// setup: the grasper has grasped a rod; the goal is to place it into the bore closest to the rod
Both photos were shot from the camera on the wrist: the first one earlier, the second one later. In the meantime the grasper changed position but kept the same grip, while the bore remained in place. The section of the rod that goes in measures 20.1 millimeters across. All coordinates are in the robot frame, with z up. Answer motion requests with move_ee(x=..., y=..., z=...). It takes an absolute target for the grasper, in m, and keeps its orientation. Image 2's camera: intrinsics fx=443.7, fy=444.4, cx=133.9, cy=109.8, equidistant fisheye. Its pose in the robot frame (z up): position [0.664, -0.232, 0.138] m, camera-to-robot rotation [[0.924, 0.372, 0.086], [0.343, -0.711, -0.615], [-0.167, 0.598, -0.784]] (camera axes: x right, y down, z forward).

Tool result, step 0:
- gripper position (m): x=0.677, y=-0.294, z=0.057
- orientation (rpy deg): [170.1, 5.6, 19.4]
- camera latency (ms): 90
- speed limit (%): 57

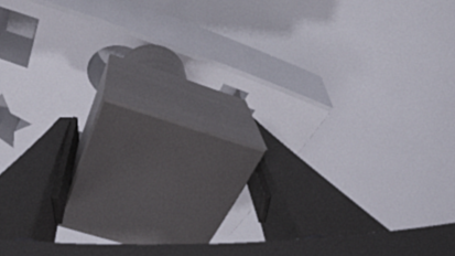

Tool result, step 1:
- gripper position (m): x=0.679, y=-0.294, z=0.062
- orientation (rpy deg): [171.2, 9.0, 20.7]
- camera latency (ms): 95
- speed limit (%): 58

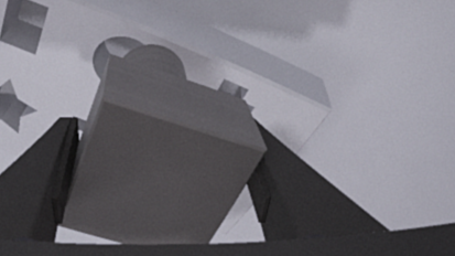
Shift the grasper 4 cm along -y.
move_ee(x=0.679, y=-0.334, z=0.062)

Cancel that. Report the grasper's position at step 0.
x=0.677, y=-0.294, z=0.057
